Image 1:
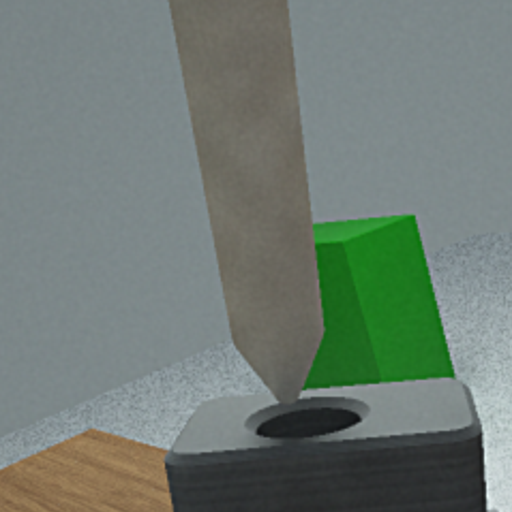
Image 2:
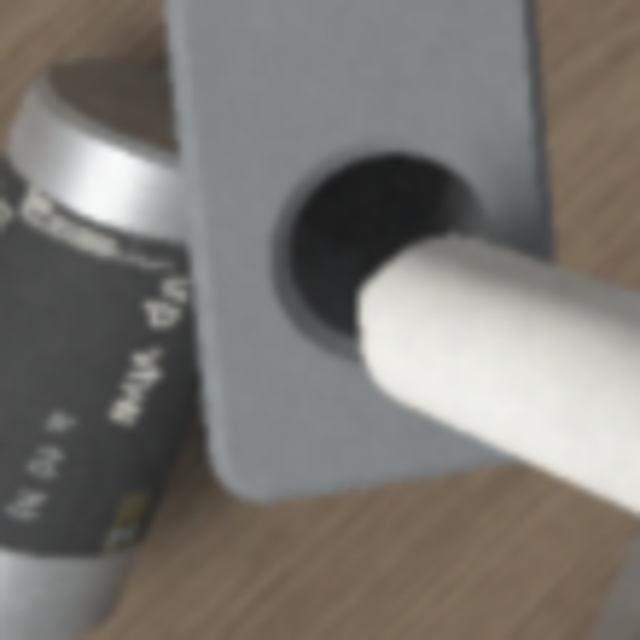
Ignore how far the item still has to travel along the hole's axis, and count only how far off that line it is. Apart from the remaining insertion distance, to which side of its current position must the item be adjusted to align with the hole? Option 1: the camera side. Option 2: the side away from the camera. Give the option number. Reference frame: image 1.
1
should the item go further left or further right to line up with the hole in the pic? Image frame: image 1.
further right
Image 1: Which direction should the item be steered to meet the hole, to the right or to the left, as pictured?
It should be steered to the right.
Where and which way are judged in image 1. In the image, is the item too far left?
Yes
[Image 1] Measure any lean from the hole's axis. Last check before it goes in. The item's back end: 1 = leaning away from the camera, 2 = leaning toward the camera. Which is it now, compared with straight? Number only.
2
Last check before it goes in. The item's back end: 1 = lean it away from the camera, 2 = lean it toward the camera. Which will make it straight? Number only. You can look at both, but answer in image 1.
1
